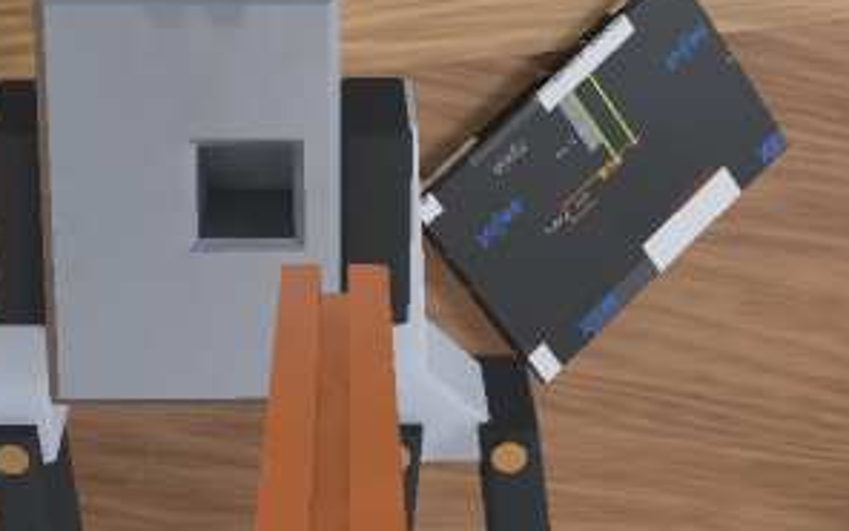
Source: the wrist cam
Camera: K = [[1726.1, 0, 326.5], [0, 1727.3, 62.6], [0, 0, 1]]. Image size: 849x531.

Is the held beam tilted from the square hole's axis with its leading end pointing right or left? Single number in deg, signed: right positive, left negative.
1

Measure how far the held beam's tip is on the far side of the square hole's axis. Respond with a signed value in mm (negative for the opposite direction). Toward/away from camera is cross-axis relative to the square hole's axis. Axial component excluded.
-1.0
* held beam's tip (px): x=334, y=314
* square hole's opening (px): x=245, y=195
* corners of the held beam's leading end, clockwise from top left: x=281, y=264, x=387, y=264, x=386, y=363, x=282, y=363
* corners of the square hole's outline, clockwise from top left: x=195, y=148, x=294, y=148, x=294, y=242, x=197, y=242
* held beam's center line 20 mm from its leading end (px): x=333, y=401
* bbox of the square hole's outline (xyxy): [195, 148, 294, 242]
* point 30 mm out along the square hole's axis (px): x=234, y=292
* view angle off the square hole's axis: 19 deg
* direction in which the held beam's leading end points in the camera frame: [0.01, -0.23, 0.97]
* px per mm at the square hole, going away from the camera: 8.2
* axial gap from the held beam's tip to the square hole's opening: 37.1 mm
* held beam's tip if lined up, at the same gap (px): x=231, y=319
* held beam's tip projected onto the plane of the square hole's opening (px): x=330, y=191
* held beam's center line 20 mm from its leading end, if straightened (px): x=337, y=406
